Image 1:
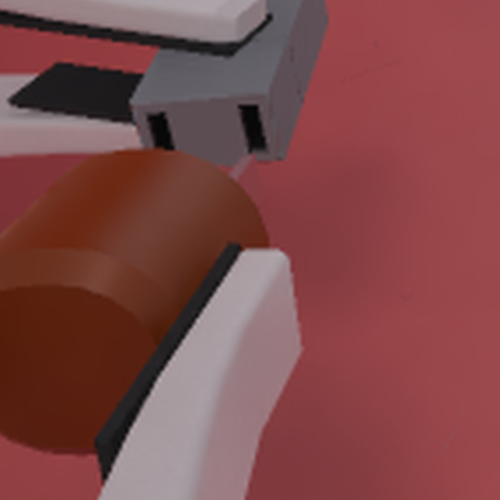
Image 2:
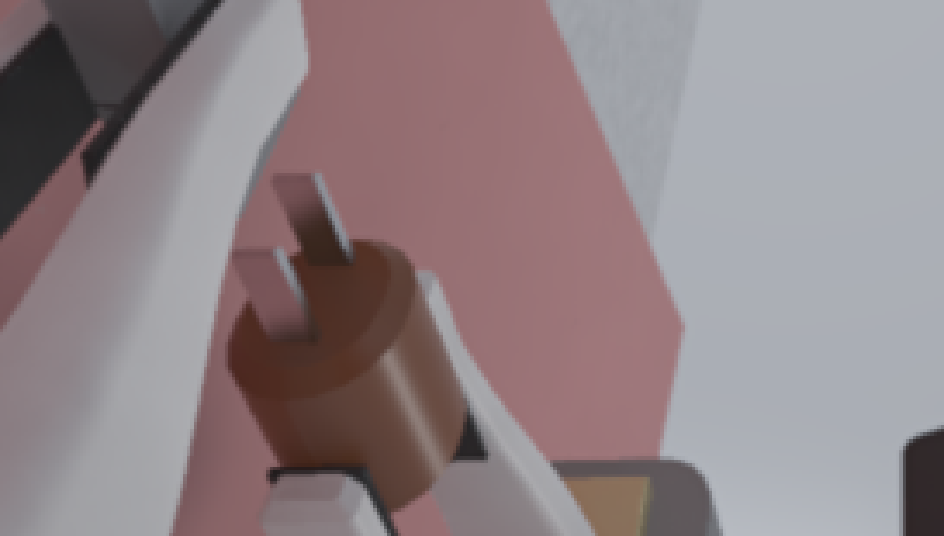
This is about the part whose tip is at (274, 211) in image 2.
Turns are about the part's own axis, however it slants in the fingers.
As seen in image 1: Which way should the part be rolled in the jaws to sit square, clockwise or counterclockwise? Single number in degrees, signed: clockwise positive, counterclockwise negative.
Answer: 3

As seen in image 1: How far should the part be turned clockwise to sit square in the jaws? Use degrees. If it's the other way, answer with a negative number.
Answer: 3

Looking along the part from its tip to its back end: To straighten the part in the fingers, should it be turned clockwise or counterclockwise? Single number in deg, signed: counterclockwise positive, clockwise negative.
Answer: 3

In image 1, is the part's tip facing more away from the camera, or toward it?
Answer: Away

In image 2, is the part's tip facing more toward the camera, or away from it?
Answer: Toward
